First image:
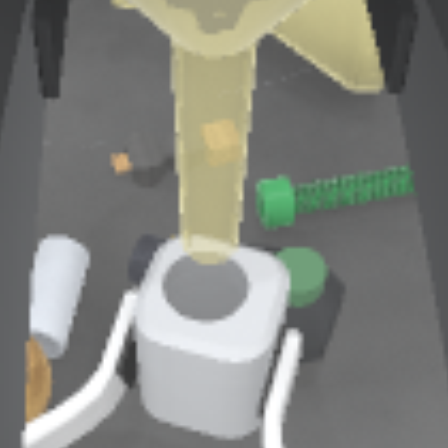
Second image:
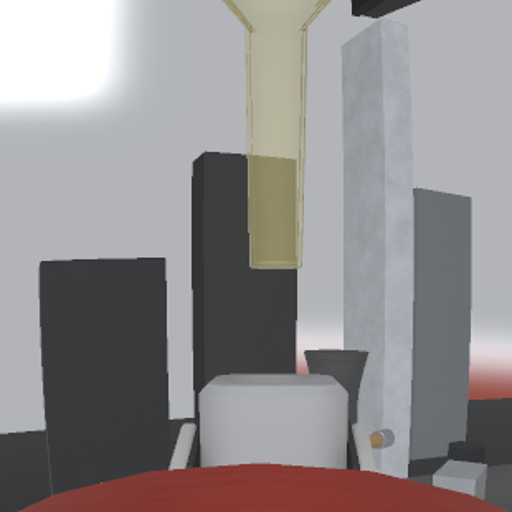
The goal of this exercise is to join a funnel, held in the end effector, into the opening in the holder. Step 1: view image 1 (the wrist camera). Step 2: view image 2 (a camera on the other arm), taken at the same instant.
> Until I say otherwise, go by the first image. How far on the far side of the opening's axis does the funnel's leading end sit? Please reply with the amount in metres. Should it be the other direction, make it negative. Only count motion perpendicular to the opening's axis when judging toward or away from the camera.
-0.0049
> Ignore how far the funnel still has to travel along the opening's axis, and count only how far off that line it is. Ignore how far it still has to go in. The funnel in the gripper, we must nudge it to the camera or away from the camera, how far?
Away from the camera, 4.9 mm.
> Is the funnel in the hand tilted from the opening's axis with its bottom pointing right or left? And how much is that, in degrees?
0°
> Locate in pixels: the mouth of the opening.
(205, 285)
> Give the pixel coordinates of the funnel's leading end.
(209, 242)
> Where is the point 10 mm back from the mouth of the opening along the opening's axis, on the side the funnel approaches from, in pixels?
(206, 254)
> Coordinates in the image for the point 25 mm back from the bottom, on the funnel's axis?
(212, 142)
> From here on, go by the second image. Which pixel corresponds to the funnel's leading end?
(276, 267)
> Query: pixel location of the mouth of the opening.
(265, 378)
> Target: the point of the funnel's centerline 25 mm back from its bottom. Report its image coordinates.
(276, 134)
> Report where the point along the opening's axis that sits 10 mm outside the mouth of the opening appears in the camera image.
(265, 325)
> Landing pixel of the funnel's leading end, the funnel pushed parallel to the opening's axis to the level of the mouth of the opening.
(276, 381)
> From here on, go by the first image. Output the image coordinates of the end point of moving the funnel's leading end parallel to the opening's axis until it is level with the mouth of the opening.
(208, 307)
